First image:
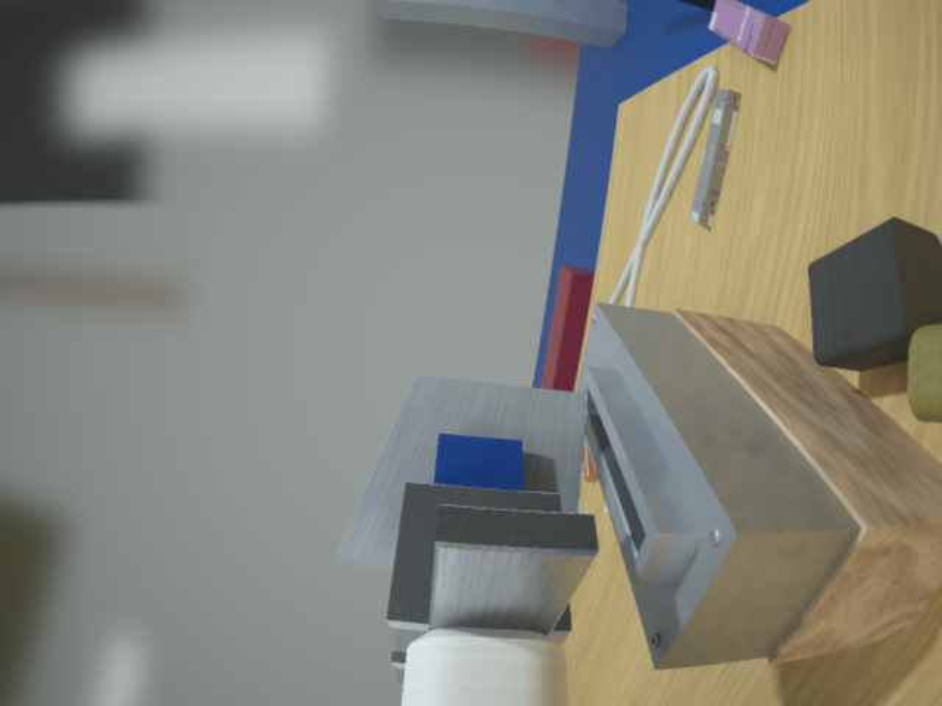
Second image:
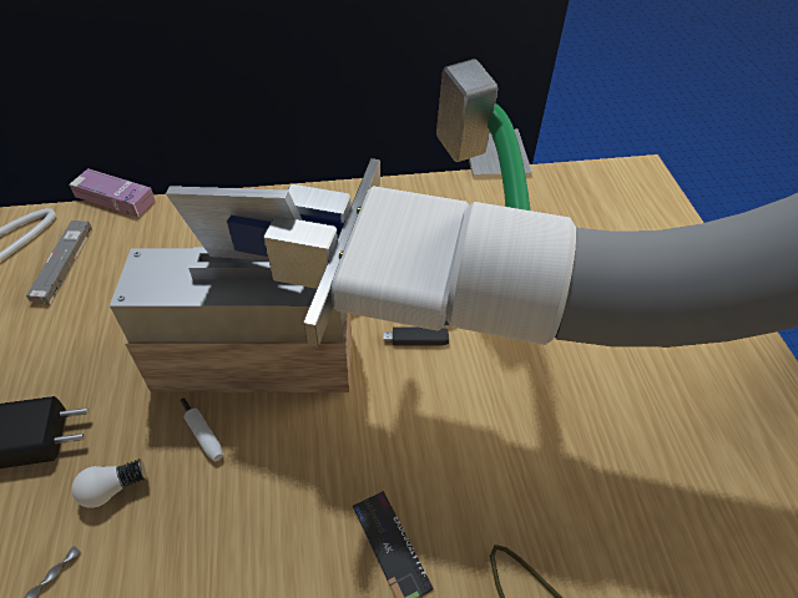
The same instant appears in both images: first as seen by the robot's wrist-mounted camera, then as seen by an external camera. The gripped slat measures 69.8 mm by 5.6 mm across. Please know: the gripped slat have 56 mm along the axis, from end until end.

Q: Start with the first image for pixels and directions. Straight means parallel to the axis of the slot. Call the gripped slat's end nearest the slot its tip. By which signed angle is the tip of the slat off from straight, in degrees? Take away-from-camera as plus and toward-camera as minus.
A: -13°
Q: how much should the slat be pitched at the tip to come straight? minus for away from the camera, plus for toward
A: -13°
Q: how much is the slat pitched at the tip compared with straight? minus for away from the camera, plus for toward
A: +13°
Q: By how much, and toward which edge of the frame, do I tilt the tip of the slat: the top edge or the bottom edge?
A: 2° toward the top edge
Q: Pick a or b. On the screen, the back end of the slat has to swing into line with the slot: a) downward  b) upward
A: a
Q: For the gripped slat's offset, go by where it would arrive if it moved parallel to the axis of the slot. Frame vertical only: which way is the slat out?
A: Toward the bottom
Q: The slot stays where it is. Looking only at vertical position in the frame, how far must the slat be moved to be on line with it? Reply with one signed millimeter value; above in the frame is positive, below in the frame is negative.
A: +8.6 mm
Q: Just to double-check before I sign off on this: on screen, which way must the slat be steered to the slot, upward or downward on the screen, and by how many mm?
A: Upward, 8.6 mm
